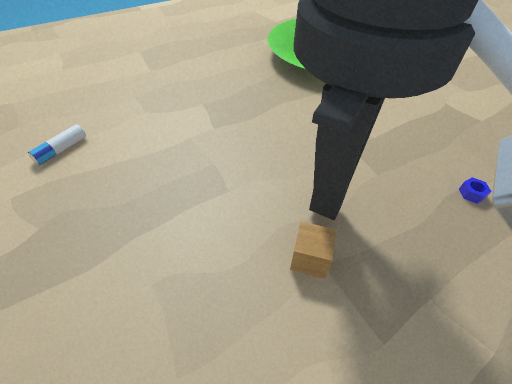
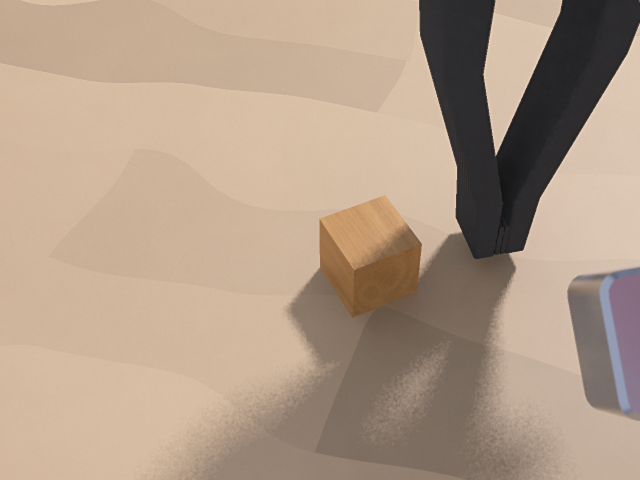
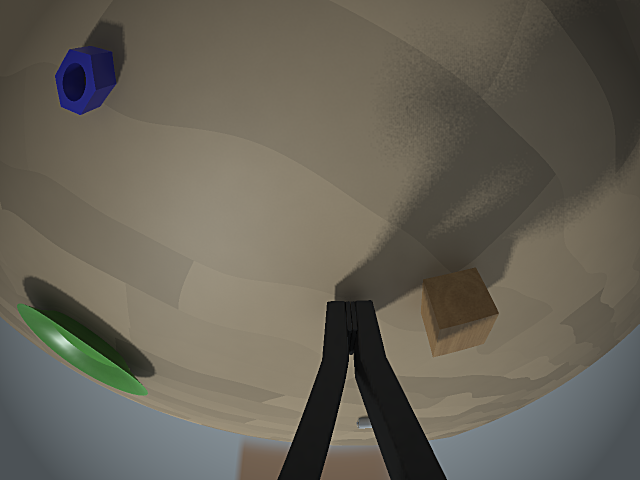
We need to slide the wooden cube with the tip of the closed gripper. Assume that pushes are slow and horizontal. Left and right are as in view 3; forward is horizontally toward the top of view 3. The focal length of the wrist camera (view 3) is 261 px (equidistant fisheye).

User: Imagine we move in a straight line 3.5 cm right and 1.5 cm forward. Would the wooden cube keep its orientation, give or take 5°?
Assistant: No.

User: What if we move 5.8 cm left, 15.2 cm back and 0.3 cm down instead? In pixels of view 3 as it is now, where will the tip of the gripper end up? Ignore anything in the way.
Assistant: (270, 400)

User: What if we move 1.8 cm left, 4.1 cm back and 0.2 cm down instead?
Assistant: (310, 352)

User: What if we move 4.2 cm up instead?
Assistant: (354, 408)
